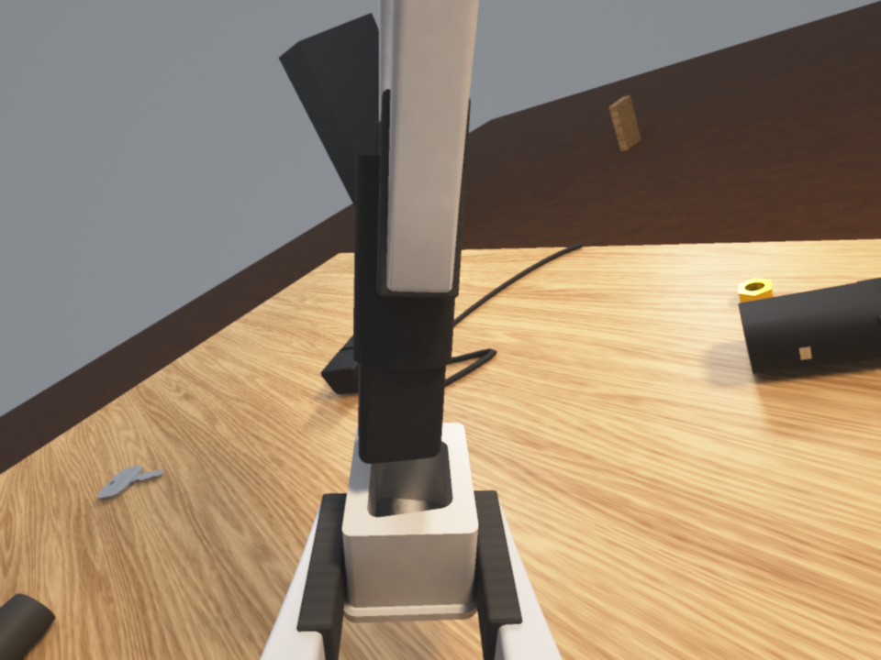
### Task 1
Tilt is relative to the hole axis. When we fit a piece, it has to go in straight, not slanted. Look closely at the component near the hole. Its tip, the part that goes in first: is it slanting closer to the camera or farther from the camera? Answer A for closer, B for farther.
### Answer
A
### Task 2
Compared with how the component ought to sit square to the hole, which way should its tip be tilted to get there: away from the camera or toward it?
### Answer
Away from the camera
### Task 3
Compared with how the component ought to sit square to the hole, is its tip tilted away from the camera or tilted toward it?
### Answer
Toward it
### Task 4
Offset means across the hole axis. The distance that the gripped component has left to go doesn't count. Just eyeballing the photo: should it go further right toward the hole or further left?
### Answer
It should go further right.
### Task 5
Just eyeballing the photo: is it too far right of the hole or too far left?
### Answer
It's too far left.
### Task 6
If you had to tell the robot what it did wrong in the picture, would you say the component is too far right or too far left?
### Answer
I'd say it's too far left.
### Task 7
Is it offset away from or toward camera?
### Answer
Away
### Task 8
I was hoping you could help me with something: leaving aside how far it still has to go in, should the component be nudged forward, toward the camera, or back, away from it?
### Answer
forward
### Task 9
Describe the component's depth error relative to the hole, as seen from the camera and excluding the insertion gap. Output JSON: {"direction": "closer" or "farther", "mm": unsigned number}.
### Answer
{"direction": "farther", "mm": 6}
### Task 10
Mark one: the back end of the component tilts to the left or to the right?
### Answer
right
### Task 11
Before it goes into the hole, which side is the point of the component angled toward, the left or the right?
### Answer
It's angled toward the left.
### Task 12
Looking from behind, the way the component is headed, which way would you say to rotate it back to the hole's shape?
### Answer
Clockwise.
